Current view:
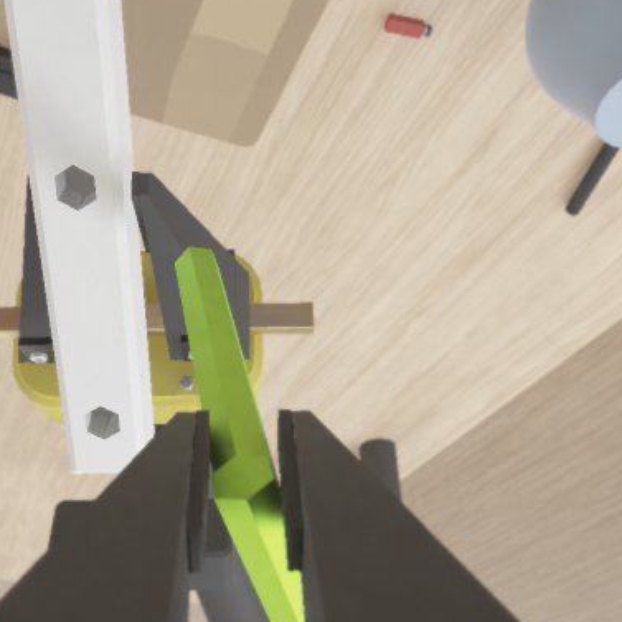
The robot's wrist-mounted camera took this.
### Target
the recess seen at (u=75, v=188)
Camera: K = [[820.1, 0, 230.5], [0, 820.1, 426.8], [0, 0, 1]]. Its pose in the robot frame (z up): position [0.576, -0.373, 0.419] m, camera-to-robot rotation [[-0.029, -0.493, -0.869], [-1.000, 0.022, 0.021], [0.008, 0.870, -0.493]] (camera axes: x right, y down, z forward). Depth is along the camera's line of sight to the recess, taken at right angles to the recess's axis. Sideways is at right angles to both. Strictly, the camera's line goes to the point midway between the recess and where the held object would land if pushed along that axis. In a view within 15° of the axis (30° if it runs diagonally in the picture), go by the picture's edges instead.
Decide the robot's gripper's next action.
Tilt the held Allen key's back end 9° left, pivoting on its tip. Turn it 17° clockwise, as seen from its back end. Move the held Allen key 29.7 mm left and 3.2 mm towards the camera. Then guide it straight in.

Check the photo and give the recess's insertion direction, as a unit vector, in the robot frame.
[-0.49, 0.00, -0.87]

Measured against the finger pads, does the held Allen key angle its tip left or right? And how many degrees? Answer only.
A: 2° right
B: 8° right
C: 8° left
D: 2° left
C

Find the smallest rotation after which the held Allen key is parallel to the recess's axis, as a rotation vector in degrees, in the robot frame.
[-7, 5, 4]

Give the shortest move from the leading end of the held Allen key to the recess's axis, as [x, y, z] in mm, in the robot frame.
[12.9, 25.9, -7.3]

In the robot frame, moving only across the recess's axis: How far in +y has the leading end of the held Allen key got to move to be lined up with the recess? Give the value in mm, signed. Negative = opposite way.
+25.9

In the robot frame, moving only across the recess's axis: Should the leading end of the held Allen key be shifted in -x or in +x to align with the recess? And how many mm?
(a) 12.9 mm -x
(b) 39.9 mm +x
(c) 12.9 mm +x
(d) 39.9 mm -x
c

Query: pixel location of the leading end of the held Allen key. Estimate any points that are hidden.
[196, 265]

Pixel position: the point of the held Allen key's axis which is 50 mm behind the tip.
[225, 389]

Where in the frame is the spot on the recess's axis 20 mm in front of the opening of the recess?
[58, 215]

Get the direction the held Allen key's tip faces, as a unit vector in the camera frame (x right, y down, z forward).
[-0.13, -0.58, 0.81]

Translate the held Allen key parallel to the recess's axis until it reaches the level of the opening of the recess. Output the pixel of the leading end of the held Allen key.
[198, 251]
